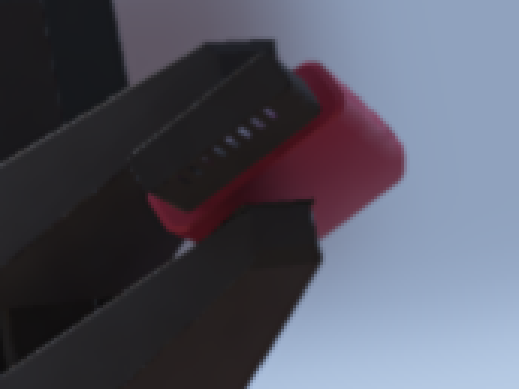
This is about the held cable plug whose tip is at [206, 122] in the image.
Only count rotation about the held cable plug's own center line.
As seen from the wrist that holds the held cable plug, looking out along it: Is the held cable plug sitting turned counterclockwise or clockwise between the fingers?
Clockwise

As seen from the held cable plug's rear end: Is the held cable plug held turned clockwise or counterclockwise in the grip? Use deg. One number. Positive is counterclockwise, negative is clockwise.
-22
